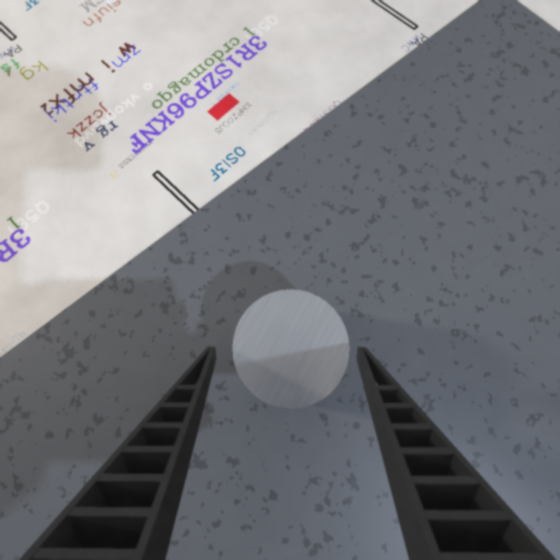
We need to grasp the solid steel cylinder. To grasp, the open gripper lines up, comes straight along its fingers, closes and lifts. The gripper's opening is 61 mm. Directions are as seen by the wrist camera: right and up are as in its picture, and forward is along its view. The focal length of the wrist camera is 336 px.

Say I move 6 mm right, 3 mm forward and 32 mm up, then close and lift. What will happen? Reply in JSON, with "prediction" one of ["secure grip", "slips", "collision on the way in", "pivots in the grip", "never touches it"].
{"prediction": "never touches it"}

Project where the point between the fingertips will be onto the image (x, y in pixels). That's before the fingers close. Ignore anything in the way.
(299, 278)

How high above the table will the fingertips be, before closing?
46 mm

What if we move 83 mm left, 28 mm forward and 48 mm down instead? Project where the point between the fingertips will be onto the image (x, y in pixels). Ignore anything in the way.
(124, 433)

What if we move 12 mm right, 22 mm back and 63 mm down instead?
(319, 538)

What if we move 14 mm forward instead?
(285, 346)
